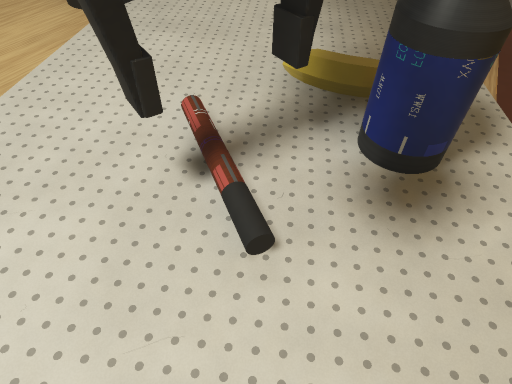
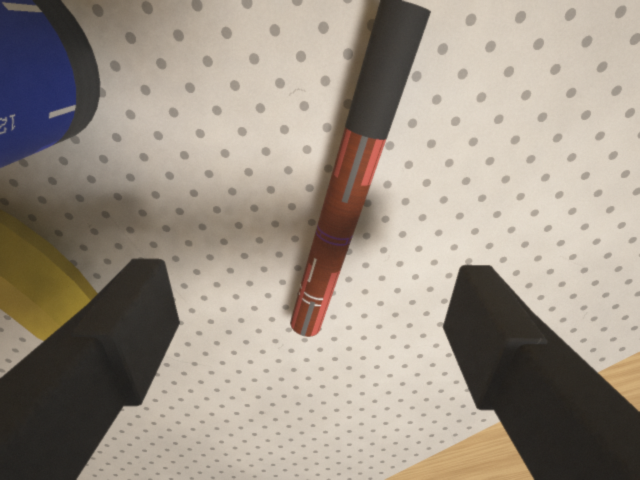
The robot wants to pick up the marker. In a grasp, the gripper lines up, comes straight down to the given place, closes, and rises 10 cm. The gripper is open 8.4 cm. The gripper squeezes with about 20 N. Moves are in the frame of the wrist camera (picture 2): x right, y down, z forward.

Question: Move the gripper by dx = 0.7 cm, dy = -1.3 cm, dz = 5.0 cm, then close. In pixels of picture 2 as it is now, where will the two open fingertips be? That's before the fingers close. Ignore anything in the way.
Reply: (237, 246) and (424, 249)

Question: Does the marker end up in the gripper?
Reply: Yes.

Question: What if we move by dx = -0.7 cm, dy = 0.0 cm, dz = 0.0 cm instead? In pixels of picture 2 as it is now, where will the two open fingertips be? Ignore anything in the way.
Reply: (150, 293) and (427, 298)

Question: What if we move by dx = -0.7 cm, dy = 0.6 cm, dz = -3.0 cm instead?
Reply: (82, 343) and (471, 349)

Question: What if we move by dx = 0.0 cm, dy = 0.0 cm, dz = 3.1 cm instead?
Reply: (207, 281) and (420, 285)

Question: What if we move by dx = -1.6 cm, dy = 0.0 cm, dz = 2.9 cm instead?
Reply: (163, 281) and (381, 285)

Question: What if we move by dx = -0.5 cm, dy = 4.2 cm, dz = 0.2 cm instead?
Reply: (160, 429) and (431, 432)

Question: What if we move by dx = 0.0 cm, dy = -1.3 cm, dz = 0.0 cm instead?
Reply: (173, 249) and (449, 254)

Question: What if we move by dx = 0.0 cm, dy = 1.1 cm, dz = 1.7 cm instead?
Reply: (194, 317) and (431, 321)
